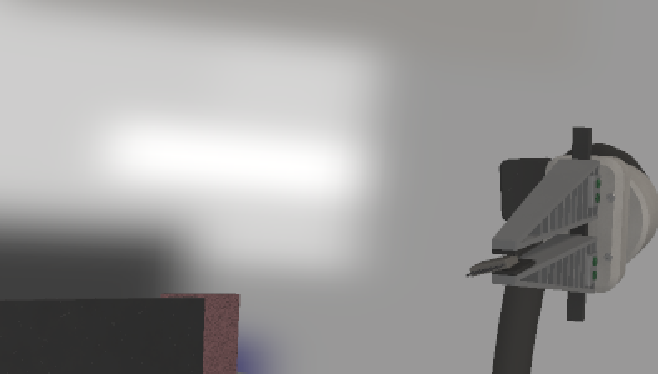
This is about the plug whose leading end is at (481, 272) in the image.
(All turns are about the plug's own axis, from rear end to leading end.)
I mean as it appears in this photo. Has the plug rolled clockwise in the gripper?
no

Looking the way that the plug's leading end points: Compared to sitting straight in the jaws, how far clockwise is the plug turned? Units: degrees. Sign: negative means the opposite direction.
+17
